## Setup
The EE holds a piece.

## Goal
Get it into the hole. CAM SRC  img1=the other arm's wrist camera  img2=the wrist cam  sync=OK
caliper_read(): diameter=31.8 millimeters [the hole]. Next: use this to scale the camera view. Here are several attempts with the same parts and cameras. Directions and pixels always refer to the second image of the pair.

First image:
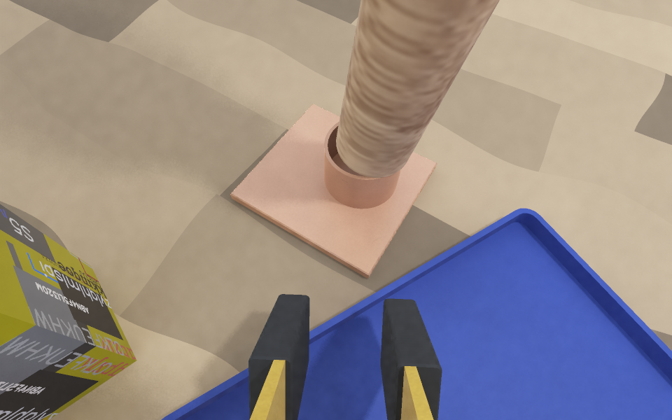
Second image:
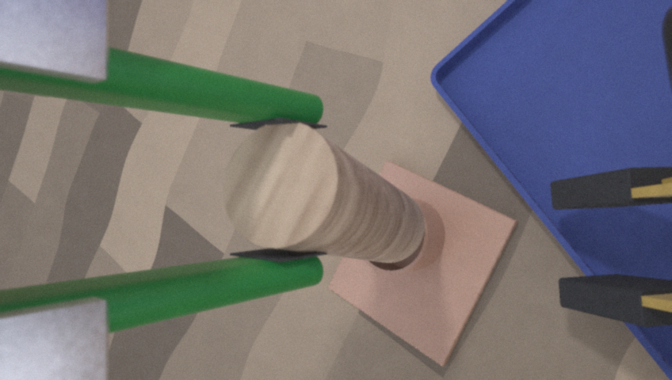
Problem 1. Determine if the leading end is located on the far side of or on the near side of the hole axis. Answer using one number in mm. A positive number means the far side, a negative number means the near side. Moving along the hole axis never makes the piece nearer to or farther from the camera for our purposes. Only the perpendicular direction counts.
-0.6
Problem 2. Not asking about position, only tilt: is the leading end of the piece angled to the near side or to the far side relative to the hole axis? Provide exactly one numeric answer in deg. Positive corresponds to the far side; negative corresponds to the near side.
9
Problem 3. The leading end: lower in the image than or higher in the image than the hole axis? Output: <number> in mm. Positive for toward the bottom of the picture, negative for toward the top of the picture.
-3.4

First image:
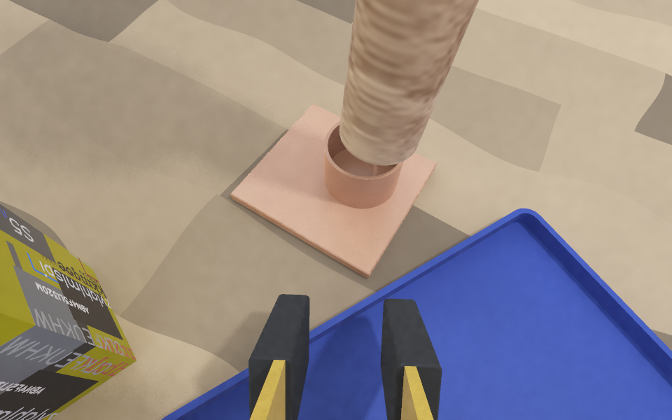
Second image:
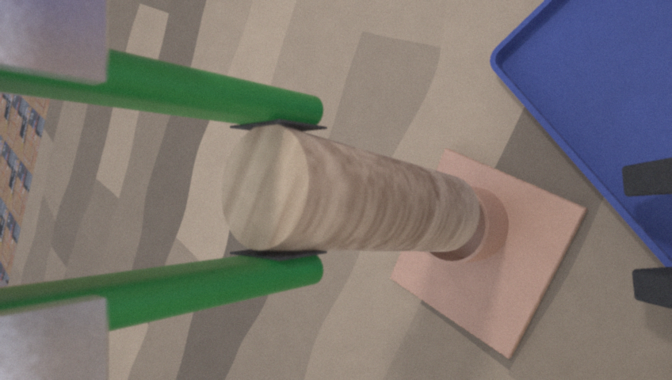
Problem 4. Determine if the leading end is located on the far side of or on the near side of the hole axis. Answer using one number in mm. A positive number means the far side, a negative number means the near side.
-2.9
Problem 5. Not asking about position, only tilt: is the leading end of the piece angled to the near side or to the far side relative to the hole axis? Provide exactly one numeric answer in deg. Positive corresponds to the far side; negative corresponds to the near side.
0
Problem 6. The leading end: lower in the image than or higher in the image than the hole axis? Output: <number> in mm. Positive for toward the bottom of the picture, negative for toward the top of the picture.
-4.7
